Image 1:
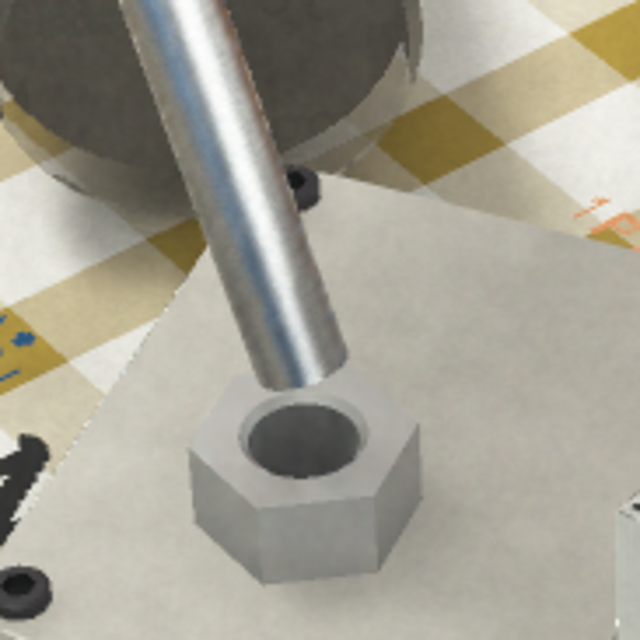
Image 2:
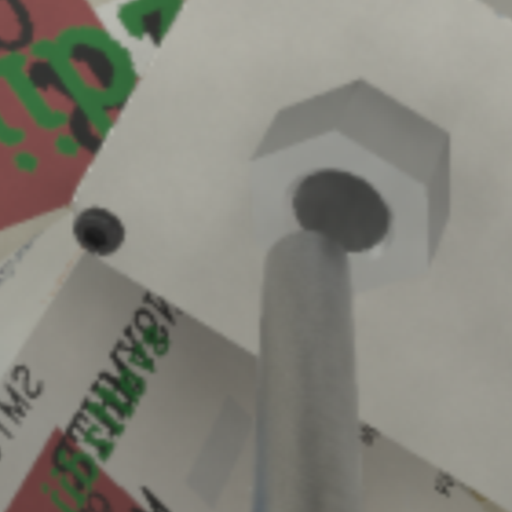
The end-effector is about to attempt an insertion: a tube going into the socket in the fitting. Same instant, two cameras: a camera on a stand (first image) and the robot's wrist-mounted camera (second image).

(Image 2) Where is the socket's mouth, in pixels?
(338, 216)
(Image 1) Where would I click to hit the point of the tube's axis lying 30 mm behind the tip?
(211, 112)
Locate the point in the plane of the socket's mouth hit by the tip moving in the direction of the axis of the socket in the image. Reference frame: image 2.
(332, 218)
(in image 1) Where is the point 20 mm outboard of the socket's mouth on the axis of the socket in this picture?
(293, 292)
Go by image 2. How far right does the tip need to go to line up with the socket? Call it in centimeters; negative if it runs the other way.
0.06
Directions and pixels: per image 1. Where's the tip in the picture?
(302, 366)
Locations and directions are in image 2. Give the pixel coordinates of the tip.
(307, 271)
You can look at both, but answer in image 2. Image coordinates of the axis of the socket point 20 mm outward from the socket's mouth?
(287, 323)
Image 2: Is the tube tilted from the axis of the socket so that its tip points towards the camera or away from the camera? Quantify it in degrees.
Away, 19 degrees
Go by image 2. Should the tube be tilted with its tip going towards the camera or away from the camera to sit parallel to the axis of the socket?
Towards
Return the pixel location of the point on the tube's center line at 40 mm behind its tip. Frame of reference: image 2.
(307, 453)
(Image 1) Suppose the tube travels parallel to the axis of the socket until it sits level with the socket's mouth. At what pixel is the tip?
(307, 438)
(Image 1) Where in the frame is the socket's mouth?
(303, 434)
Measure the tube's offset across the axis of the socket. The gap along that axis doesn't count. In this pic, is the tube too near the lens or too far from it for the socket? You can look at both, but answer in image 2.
Too far
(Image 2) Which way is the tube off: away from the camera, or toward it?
away
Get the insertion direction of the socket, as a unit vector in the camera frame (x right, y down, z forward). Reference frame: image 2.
[0.29, -0.52, 0.80]
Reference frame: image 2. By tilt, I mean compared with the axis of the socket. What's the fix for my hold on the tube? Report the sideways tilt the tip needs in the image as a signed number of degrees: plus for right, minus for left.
11°
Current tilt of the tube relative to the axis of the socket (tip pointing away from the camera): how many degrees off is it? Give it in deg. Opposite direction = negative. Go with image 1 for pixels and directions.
-17
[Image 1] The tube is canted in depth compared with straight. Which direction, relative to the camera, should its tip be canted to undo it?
Away from the camera
